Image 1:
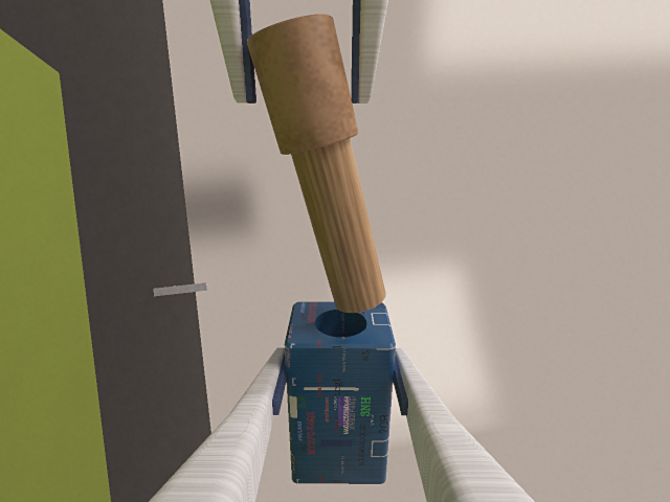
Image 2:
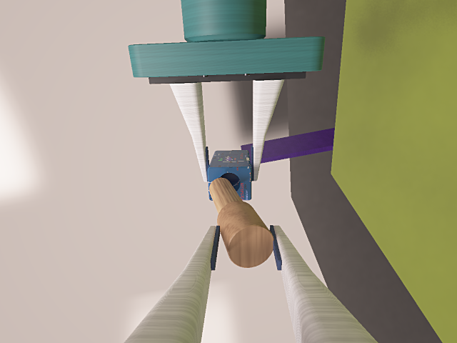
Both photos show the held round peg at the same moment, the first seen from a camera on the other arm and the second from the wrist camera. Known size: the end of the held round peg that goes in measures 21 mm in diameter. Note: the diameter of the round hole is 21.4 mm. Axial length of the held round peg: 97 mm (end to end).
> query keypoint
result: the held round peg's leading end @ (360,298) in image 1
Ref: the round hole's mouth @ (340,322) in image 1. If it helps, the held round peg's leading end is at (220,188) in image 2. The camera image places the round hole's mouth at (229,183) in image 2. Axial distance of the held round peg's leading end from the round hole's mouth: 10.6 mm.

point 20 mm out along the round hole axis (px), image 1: (341,278)
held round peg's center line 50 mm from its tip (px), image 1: (328,177)
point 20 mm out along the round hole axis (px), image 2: (228,191)
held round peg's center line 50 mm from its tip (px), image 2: (232,211)
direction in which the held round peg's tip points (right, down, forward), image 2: [-0.21, -0.28, 0.94]
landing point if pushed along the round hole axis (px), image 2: (221,184)
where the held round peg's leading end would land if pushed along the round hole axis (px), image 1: (359,321)

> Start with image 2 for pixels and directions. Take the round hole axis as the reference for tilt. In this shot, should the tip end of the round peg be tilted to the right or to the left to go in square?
It should be tilted to the right.

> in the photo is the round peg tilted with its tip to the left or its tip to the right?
left

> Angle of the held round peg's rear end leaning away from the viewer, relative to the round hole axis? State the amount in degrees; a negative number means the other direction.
-3.2

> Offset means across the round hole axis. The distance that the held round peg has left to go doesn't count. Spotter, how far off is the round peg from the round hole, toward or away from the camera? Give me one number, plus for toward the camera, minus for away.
-2.5 mm

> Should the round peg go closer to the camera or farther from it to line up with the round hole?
Closer
